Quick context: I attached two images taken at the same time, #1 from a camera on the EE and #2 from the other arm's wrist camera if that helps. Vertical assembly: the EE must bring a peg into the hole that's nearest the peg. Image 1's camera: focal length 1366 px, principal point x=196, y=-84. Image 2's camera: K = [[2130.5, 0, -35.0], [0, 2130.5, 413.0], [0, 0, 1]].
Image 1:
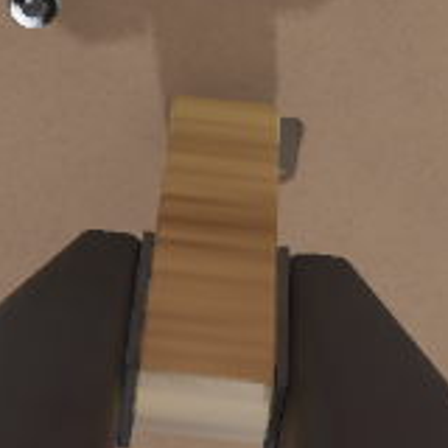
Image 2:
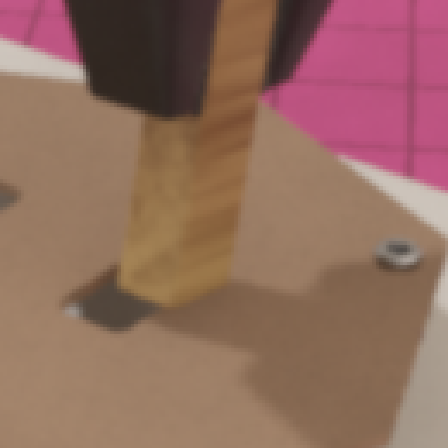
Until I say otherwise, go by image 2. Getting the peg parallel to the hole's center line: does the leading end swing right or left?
Right

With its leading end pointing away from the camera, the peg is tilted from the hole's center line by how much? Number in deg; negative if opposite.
-10
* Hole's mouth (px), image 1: x=242, y=151
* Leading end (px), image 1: x=223, y=126
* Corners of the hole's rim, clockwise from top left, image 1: x=189, y=117, x=306, y=119, x=292, y=183, x=178, y=183
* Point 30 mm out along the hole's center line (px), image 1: x=291, y=332
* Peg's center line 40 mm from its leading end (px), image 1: x=204, y=381
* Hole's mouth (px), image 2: x=124, y=294
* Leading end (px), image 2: x=173, y=286
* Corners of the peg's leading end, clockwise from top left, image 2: x=114, y=288, x=173, y=264, x=230, y=285, x=173, y=310
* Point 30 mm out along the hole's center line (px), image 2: x=126, y=74
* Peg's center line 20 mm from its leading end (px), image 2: x=197, y=132
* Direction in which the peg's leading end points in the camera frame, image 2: [-0.10, 0.90, 0.43]
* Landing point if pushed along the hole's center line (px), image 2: x=173, y=296
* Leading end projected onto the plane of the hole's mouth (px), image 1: x=221, y=119

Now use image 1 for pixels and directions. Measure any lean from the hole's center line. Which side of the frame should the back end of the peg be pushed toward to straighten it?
Right

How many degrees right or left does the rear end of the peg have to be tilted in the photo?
12° right.

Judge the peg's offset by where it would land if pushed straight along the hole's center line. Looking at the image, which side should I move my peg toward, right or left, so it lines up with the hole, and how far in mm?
Right, 1.4 mm

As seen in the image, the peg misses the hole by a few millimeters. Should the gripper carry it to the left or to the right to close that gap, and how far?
To the right, 1.4 mm

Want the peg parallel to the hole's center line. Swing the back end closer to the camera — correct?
No
